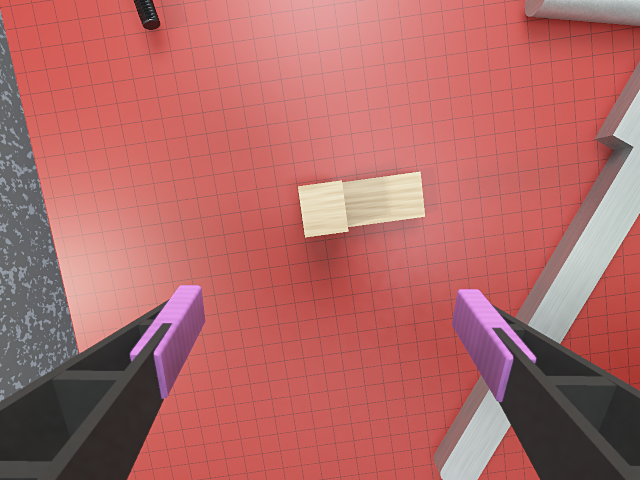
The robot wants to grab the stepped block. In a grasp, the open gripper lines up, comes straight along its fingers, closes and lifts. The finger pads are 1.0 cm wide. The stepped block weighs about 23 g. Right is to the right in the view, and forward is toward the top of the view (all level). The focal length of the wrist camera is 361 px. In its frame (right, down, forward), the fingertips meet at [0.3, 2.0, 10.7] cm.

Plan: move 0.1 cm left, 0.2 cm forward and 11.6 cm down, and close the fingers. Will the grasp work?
No
